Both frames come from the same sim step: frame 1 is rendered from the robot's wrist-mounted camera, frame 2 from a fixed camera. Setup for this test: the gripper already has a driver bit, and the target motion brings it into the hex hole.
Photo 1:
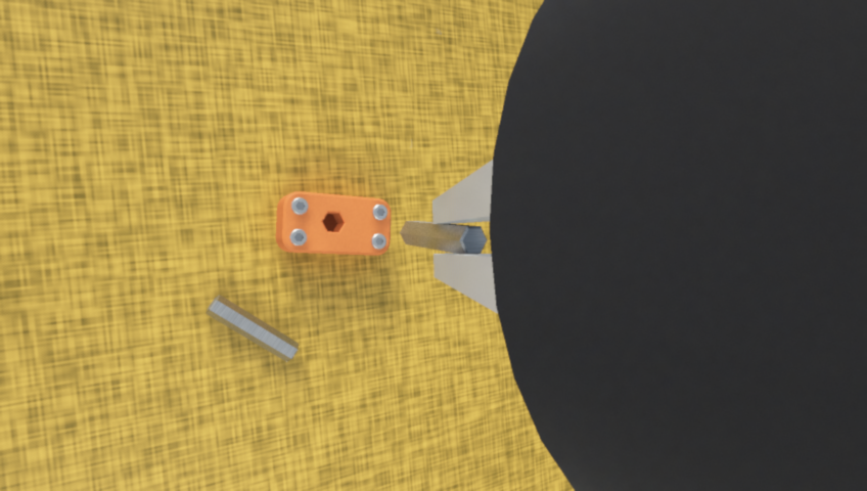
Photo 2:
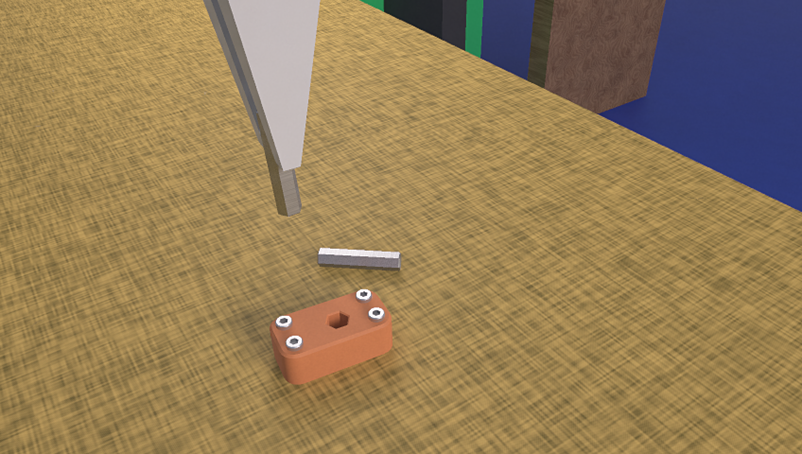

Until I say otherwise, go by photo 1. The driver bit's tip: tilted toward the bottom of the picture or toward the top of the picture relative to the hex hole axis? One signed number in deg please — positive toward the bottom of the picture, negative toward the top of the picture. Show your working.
Tip at (411, 232)
30 mm back along its center line: (463, 239)
If it were straight, that would be at (460, 229)
The difference has a component of 10.2 px toward the bottom of the picture
At about 3.96 px/mm, that's 10.2 / 3.96 = 2.6 mm
Its tail end leans asin(2.6 / 30) = 5° that way, so its tip points toward the top of the picture
=> -5
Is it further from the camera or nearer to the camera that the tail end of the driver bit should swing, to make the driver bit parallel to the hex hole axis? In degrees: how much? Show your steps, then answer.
Tip at (411, 232)
30 mm back along its center line: (463, 239)
If it were straight, that would be at (460, 229)
The difference has a component of 2.5 px further from the camera
At about 3.44 px/mm, that's 2.5 / 3.44 = 0.7 mm
Its tail end leans asin(0.7 / 30) = 1° that way, so its tip points nearer to the camera
=> Nearer, 1 degree
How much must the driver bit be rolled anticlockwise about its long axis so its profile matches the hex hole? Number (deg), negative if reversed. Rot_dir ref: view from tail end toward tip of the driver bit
-4
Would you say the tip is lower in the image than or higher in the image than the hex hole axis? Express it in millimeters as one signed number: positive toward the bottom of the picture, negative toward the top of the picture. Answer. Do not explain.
6.2
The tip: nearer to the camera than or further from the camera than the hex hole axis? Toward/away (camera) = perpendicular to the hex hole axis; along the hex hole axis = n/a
Further
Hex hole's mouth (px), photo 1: (333, 222)
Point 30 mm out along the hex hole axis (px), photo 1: (359, 218)
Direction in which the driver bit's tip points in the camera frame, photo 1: [-0.48, -0.08, 0.87]
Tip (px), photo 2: (290, 211)
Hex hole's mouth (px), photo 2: (337, 319)
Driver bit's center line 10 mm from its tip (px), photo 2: (284, 183)
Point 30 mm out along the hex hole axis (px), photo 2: (330, 253)
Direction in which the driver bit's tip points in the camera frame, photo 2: [0.09, 0.84, 0.53]
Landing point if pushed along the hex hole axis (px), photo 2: (305, 321)
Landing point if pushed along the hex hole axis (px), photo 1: (360, 235)
